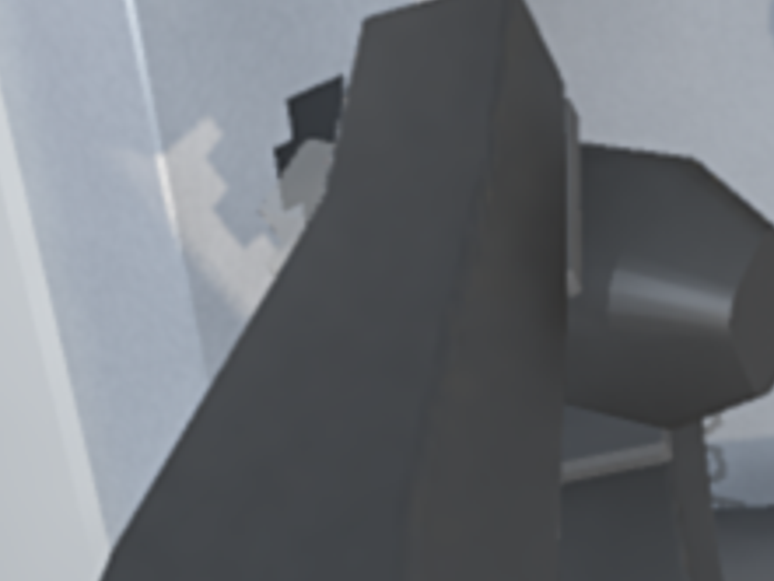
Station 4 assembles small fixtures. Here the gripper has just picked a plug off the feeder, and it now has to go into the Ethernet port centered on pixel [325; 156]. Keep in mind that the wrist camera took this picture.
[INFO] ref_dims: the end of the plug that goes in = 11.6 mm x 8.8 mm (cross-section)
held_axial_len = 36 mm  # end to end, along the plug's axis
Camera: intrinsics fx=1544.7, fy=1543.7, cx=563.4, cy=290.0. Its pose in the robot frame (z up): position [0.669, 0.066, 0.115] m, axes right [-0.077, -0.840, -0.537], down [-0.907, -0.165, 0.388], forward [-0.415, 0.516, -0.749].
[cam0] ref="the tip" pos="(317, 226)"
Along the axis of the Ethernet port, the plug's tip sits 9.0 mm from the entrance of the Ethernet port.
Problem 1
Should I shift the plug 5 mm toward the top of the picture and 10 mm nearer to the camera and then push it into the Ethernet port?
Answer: No. That move goes the wrong way. Twist the plug 30° clockwise, as seen from its back end. Shift the plug 5 mm toward the top of the picture and 10 mm further from the camera. Then guide it straight in.
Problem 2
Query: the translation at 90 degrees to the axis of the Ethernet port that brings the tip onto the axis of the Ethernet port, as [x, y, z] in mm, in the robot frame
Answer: [0.3, 0.0, -11.4]
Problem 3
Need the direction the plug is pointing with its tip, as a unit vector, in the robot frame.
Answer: [0.00, 1.00, -0.02]
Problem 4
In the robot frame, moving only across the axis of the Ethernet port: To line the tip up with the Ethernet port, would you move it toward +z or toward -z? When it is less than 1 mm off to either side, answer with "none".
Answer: -z
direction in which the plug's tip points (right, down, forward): [-0.83, -0.17, 0.53]
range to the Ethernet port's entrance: 12.7 cm
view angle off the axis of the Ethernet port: 49°
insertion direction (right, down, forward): [-0.84, -0.16, 0.52]
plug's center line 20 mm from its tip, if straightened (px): (548, 269)
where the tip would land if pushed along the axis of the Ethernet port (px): (227, 209)
